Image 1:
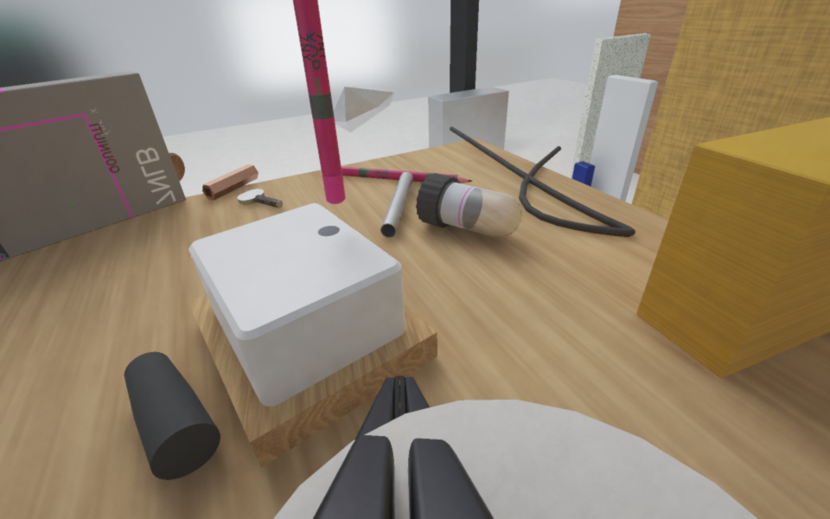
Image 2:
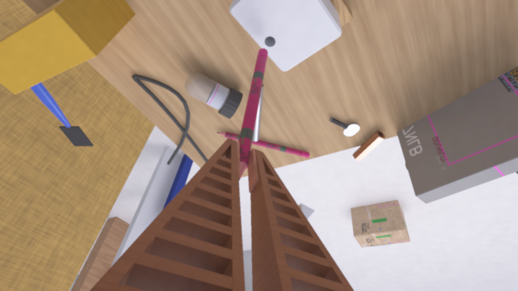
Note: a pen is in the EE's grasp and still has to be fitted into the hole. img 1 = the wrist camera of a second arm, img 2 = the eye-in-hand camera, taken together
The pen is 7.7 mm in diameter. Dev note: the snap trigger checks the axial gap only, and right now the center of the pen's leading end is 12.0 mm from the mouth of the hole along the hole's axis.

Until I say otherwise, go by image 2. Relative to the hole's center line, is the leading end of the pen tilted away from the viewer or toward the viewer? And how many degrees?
0 degrees
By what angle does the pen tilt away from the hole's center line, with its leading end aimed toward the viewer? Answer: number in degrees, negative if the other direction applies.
0
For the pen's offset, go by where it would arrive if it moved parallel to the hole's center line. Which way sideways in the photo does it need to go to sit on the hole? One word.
right
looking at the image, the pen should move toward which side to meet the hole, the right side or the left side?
the right side
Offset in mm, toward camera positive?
-3 mm
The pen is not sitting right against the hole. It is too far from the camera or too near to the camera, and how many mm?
Too far from the camera, by 3 mm.
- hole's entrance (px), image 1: (328, 230)
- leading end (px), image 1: (336, 201)
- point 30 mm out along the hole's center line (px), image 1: (316, 160)
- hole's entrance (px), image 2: (270, 41)
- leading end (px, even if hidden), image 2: (263, 52)
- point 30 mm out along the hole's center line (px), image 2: (266, 61)
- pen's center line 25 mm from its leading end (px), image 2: (259, 69)
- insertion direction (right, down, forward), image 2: [0.11, -0.73, 0.68]
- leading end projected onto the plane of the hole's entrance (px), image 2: (264, 44)
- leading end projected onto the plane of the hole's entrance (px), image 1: (340, 227)
